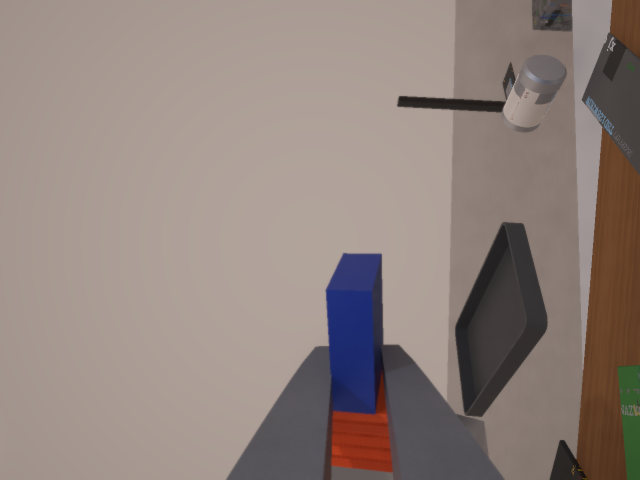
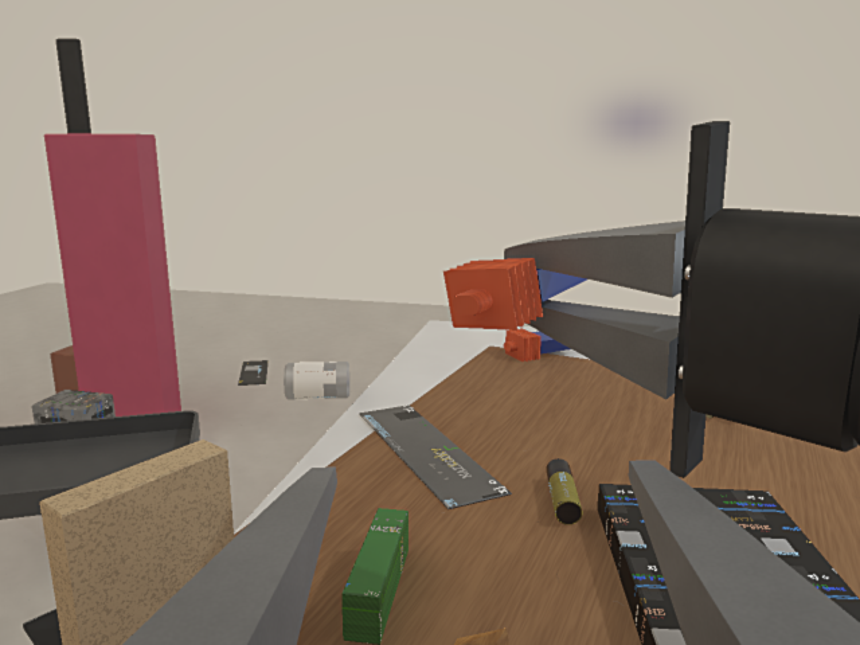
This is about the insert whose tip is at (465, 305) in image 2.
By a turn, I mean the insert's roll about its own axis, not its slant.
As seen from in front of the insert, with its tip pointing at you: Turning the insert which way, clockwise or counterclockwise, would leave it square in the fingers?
clockwise
